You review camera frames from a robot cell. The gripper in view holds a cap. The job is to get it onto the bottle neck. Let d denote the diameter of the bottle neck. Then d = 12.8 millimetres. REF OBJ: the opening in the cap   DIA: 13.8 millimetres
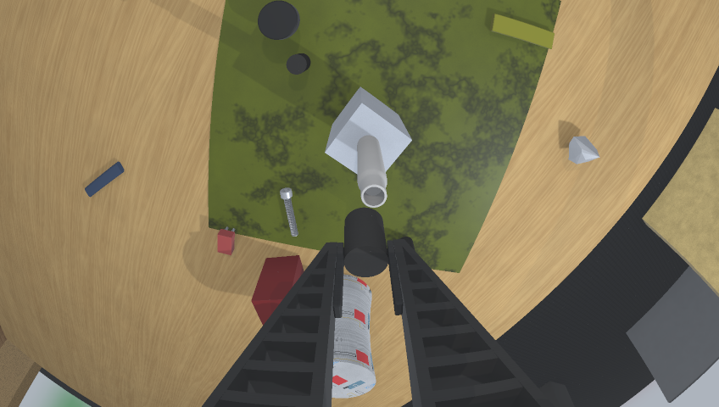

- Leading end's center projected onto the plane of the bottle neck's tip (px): (363, 204)
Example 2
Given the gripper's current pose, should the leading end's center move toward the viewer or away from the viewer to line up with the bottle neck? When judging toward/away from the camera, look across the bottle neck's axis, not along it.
Toward
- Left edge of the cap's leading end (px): (344, 224)
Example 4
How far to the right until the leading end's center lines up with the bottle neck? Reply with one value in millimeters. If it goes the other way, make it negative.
+6
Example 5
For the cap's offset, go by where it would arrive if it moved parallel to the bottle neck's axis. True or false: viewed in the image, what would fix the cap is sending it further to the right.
True
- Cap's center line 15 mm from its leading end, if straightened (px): (364, 242)
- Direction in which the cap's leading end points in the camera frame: [-0.03, -0.57, 0.82]
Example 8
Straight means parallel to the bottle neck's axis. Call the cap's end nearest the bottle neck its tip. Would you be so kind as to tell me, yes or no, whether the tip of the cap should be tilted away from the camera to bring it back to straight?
Yes
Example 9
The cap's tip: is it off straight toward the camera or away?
Toward, by 6°.
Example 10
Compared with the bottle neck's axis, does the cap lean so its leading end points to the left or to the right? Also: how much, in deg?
Left, 1°
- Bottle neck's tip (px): (374, 196)
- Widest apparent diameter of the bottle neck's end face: 26 px
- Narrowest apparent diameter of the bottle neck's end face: 23 px
